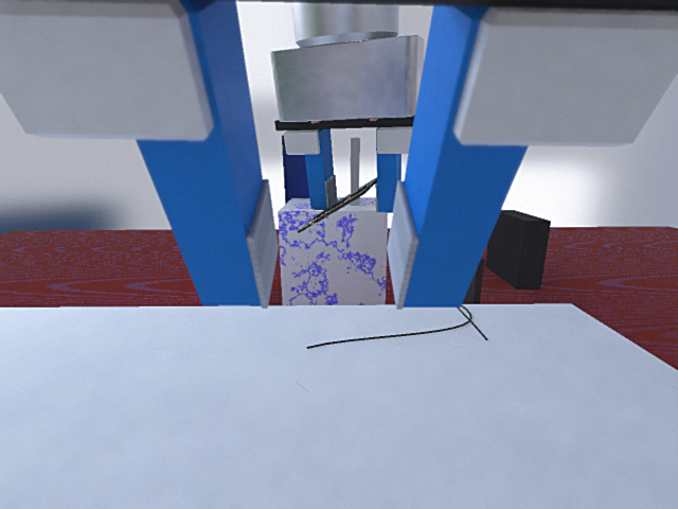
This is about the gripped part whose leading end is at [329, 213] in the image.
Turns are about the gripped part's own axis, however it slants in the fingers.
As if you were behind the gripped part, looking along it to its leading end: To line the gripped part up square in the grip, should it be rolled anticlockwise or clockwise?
Anticlockwise
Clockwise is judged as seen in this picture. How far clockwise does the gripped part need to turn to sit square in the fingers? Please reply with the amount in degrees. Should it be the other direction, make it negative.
31
